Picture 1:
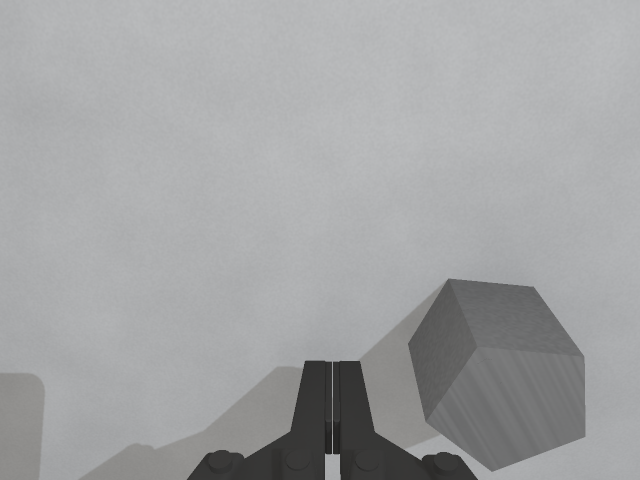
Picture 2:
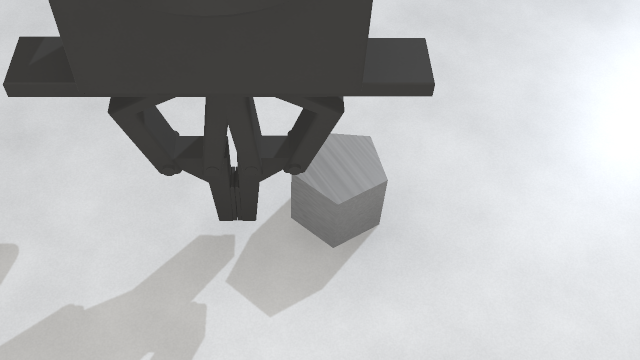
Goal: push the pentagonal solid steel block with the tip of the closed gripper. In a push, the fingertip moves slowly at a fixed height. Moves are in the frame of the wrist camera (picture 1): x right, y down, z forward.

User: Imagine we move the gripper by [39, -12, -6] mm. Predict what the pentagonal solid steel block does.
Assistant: It slides, and turns clockwise by about 20° (seen from above).
